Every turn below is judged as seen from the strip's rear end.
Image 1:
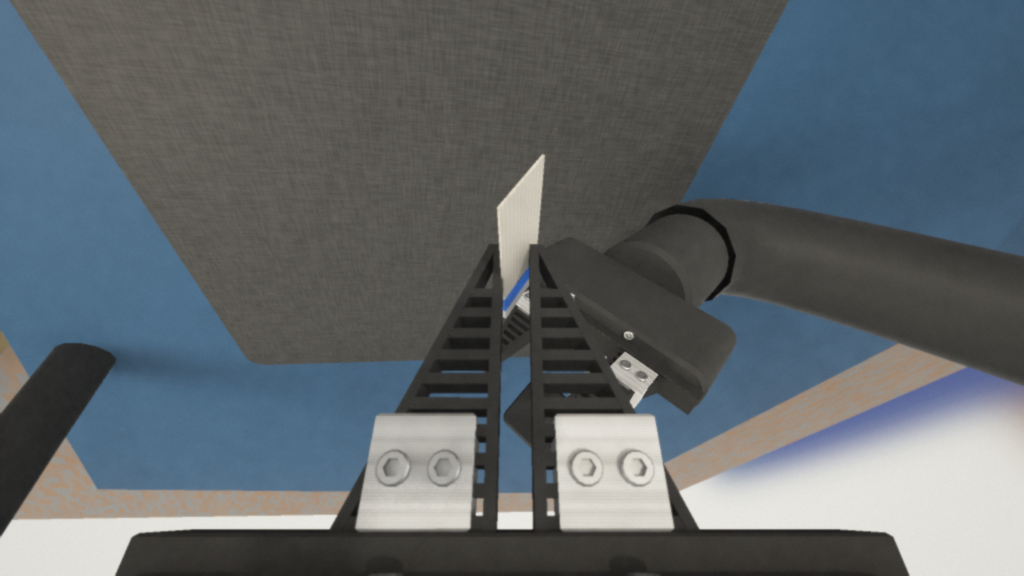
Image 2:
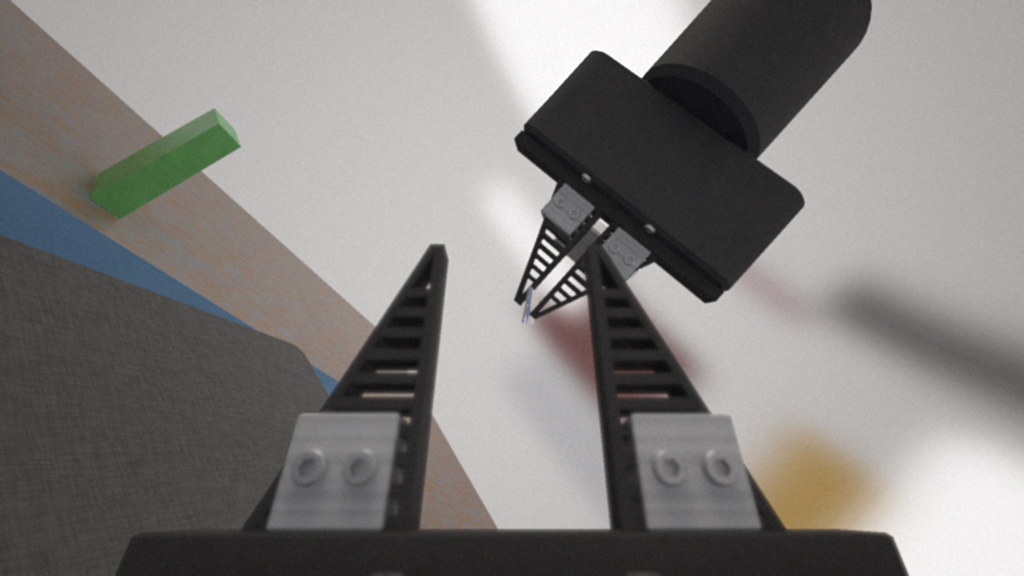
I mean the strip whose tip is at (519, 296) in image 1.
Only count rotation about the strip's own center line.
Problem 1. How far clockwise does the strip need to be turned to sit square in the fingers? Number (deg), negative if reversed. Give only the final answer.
-32
